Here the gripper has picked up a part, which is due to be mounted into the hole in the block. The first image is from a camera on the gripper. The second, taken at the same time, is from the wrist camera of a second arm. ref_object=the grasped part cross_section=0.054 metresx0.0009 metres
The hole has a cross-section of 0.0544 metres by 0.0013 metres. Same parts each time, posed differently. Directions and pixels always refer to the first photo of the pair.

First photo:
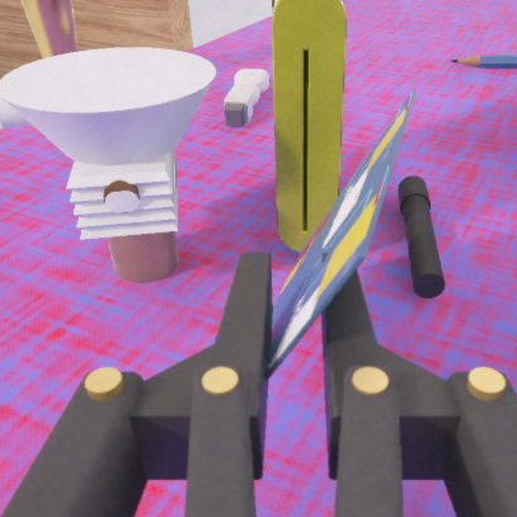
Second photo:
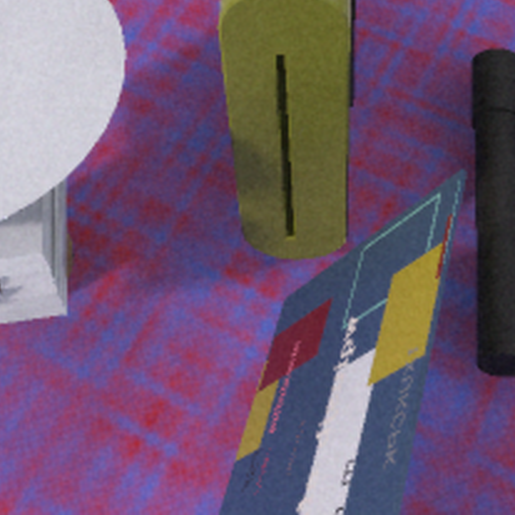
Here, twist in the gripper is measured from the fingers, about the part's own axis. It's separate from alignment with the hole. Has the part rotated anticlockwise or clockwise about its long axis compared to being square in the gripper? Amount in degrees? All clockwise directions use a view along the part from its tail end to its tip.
clockwise, 30 deg

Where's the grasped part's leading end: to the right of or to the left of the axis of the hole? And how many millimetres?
right, 12.9 mm

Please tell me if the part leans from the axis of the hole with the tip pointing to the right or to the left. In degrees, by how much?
right, 13 deg

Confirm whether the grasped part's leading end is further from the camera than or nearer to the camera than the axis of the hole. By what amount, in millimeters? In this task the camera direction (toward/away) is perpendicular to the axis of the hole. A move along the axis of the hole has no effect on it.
further, 3.0 mm

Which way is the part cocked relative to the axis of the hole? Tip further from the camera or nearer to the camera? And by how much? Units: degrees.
further, 6 deg

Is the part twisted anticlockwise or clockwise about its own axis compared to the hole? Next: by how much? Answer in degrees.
clockwise, 30 deg
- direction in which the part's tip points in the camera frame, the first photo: [0.24, -0.54, 0.81]
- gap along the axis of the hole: 14.0 mm

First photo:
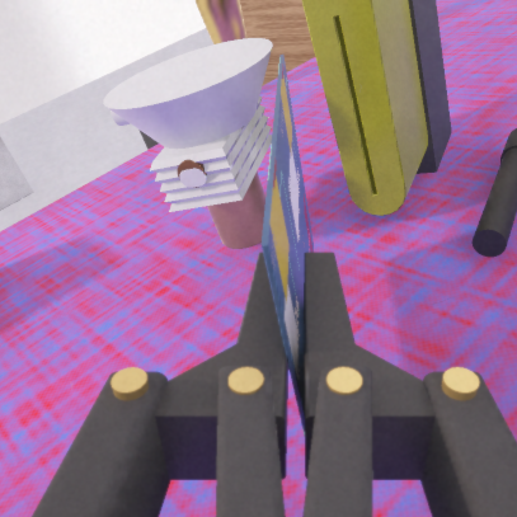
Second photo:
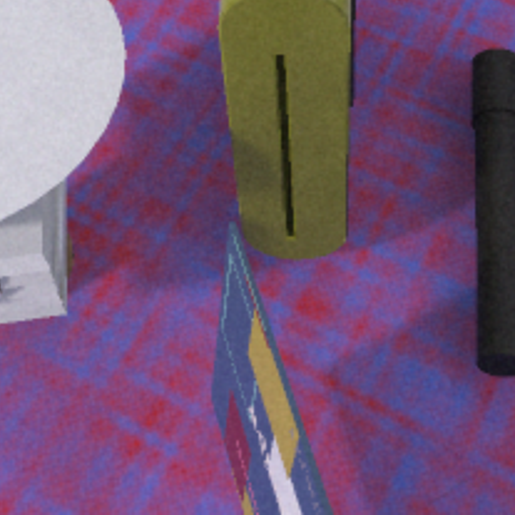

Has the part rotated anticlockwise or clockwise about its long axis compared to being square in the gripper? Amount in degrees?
anticlockwise, 8 deg

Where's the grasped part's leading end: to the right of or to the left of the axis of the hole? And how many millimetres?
left, 8.4 mm

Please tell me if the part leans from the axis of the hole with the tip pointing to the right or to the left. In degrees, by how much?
left, 20 deg

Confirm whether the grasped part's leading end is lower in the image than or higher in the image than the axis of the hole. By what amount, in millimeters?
lower, 1.7 mm

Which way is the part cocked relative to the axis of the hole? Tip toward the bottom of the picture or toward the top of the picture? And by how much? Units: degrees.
down, 5 deg

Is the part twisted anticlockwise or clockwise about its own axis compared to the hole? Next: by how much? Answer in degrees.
clockwise, 7 deg
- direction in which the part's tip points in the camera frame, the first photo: [0.00, -0.62, 0.79]
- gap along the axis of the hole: 28.0 mm

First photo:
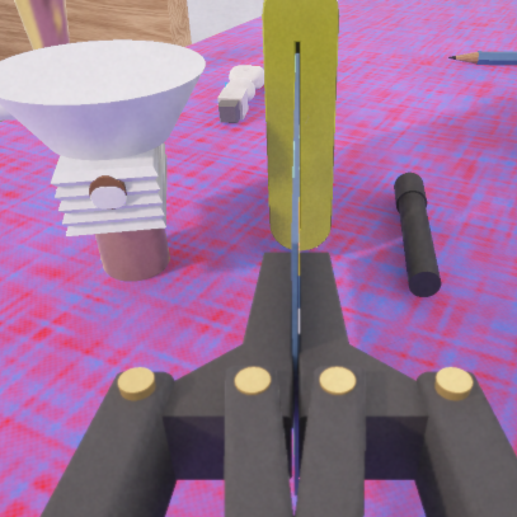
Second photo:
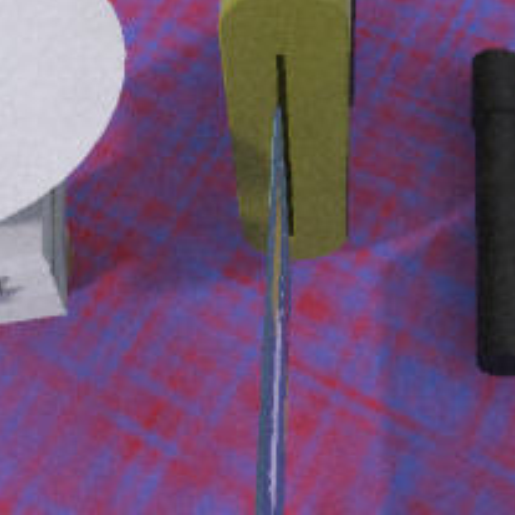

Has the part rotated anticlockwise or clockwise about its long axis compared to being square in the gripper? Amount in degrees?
0 deg

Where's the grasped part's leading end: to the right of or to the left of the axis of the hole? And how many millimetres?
0.0 mm

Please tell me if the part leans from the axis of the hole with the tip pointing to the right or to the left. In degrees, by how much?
0 deg

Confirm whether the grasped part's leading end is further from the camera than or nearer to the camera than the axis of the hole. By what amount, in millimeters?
0.0 mm

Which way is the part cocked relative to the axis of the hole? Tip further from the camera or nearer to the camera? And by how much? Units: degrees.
0 deg

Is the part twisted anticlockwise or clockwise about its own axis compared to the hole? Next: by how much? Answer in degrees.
0 deg
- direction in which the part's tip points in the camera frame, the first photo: [0.00, -0.62, 0.79]
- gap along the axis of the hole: 8.9 mm

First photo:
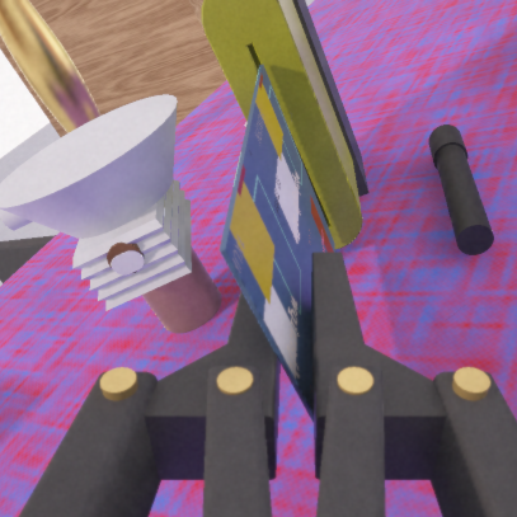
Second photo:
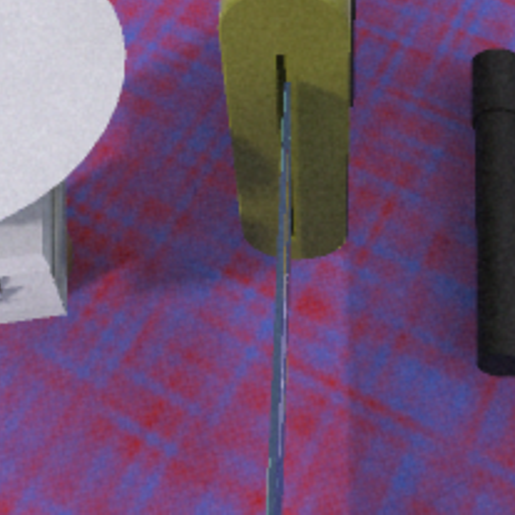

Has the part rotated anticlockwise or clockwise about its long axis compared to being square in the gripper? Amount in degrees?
anticlockwise, 21 deg

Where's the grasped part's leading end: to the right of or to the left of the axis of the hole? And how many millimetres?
right, 2.0 mm

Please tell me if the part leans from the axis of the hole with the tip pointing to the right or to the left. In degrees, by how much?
0 deg

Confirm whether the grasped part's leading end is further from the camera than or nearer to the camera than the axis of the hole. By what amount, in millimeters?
further, 4.0 mm

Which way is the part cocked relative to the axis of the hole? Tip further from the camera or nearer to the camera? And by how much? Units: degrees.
0 deg

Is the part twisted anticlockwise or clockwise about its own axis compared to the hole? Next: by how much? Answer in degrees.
clockwise, 2 deg
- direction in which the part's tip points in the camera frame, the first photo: [0.00, -0.60, 0.80]
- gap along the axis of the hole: 1.3 mm

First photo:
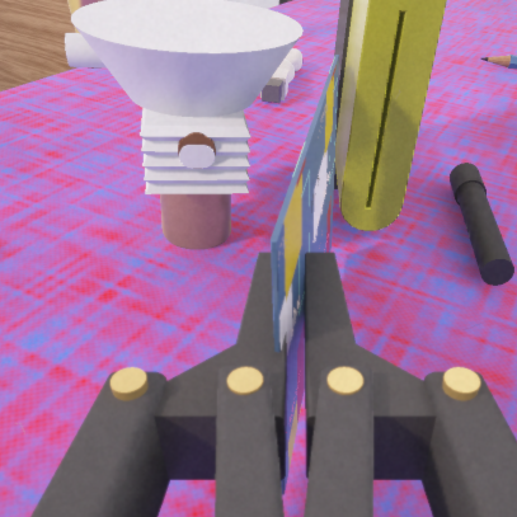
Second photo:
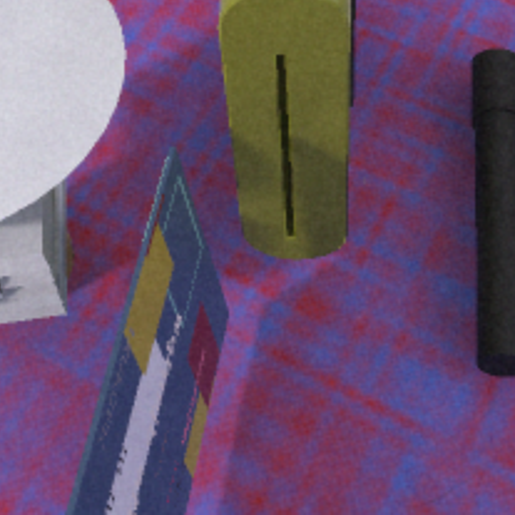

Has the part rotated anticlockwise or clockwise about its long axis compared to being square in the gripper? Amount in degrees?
0 deg

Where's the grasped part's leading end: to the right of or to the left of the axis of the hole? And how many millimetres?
left, 15.4 mm

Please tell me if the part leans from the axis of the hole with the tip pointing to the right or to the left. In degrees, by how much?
right, 8 deg

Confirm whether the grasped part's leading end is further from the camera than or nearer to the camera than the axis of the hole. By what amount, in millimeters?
further, 3.2 mm

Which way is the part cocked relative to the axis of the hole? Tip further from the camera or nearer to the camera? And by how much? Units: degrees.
further, 2 deg

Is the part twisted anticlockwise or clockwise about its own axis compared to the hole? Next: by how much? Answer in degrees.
anticlockwise, 5 deg
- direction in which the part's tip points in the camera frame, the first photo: [0.14, -0.61, 0.78]
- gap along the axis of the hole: 10.3 mm
